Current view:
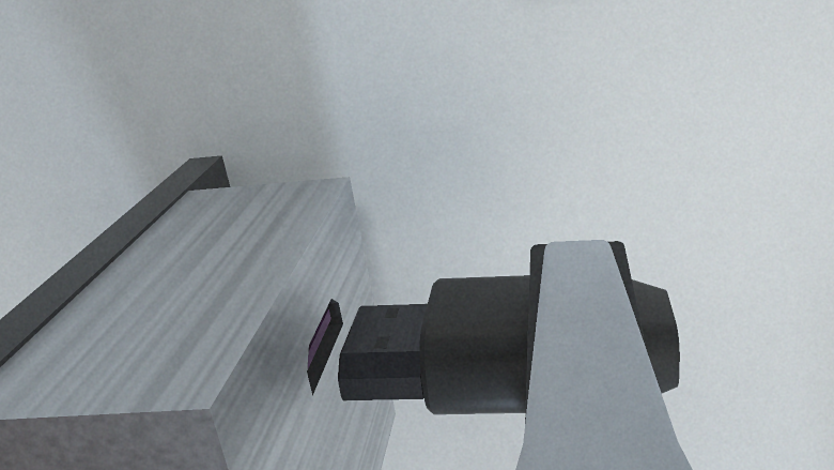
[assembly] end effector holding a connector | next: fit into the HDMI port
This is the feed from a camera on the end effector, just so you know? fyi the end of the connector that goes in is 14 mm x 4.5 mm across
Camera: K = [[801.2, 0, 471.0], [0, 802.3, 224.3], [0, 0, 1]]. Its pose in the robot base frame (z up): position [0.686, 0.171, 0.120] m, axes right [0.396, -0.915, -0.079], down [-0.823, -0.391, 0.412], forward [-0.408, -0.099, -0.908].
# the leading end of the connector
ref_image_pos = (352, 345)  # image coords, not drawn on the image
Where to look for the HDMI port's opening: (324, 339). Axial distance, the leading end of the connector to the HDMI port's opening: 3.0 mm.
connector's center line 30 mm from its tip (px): (624, 338)
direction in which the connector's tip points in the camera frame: [-0.99, 0.04, 0.11]
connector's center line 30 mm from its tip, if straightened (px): (624, 329)
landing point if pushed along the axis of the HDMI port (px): (326, 347)

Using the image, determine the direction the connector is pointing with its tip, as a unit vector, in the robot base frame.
[-0.47, 0.88, 0.00]

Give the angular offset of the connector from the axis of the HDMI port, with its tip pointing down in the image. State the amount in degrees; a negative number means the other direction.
-2

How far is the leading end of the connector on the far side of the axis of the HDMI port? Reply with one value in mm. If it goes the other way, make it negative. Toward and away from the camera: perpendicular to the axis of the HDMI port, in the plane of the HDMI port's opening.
+0.4

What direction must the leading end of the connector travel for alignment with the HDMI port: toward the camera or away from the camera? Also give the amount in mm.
toward, 0.4 mm

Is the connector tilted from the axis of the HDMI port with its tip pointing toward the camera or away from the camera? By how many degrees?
toward, 1°

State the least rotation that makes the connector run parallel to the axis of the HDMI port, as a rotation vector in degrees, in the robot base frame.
[0, 0, 2]

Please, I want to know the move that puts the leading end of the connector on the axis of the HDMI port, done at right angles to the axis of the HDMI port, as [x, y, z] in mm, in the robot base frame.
[0.8, 0.5, -0.1]

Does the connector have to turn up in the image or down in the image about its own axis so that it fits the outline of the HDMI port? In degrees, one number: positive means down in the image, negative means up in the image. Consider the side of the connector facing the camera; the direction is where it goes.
0
